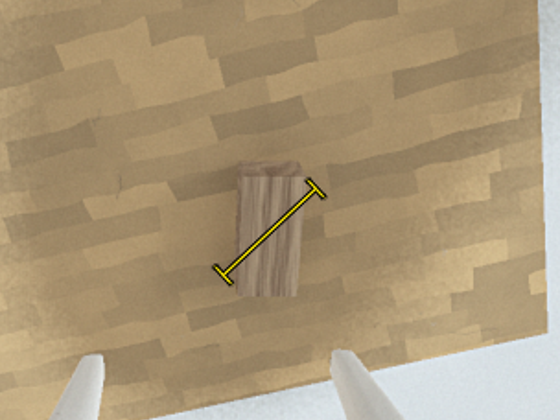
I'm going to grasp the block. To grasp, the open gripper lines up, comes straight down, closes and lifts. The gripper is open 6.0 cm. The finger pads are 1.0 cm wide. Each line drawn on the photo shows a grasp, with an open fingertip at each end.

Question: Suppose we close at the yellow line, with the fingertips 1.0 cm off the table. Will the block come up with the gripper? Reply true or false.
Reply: true
